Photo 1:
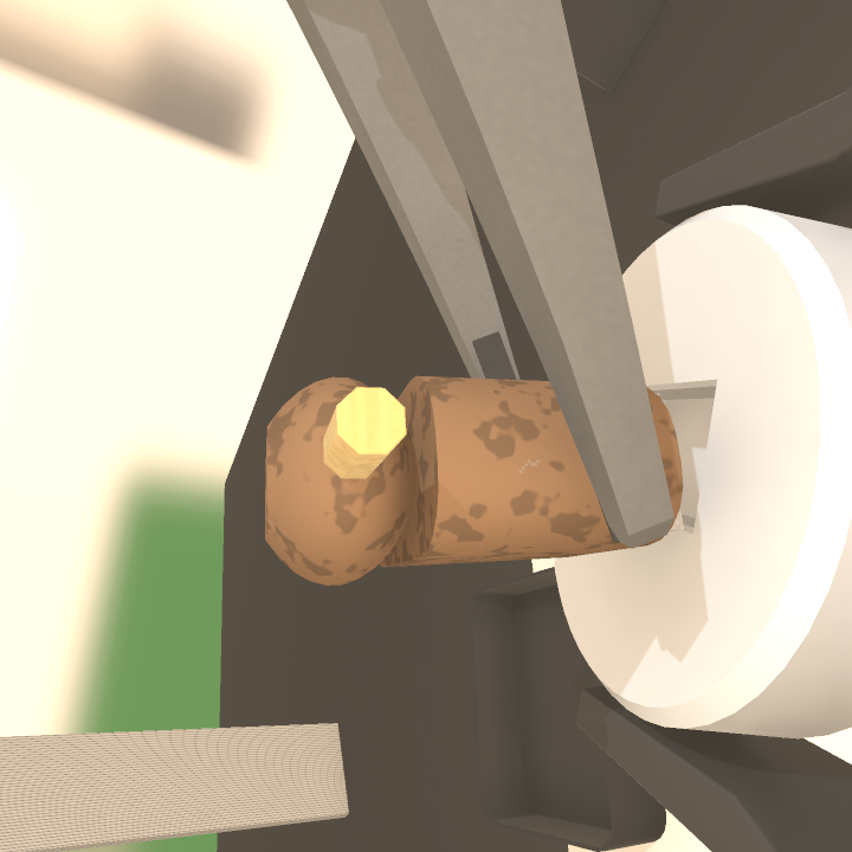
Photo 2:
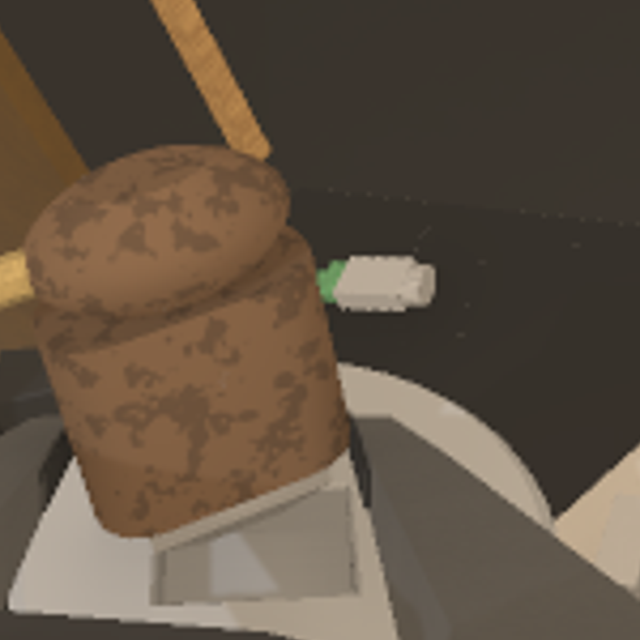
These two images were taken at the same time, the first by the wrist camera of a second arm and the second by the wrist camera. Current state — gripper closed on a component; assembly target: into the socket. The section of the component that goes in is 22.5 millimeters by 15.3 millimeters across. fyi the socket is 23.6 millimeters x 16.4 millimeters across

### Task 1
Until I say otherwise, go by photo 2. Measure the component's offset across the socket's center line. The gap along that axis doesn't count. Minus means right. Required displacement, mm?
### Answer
-2 mm

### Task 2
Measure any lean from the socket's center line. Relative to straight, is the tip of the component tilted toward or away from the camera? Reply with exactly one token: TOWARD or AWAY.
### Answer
TOWARD

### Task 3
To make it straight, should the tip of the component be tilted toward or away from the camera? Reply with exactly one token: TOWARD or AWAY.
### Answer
AWAY

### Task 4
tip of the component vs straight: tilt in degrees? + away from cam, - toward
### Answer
-8°

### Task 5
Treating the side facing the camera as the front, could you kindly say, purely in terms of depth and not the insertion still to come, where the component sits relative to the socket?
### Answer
Behind it

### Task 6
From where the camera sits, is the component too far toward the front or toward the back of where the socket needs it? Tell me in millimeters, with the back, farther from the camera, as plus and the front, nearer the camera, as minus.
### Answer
+4 mm

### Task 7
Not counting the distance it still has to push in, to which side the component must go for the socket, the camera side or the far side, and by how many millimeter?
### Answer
To the camera side, 4 mm.

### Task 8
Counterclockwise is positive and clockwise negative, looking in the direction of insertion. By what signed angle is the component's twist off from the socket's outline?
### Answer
+18°

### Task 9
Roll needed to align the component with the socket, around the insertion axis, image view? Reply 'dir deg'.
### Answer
cw 18

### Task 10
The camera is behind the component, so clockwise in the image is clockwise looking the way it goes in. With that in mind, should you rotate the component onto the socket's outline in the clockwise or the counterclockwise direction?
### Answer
Rotate it in the clockwise direction.

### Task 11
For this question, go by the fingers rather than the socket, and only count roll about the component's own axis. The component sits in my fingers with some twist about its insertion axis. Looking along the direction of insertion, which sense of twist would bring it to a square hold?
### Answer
Clockwise

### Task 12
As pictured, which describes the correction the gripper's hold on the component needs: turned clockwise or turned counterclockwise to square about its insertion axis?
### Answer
It needs to be turned clockwise.

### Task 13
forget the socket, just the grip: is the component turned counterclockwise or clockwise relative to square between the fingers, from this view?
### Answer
counterclockwise

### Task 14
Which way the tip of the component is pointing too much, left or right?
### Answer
It points too much to the right.

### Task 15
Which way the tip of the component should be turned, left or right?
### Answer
It should be turned to the left.
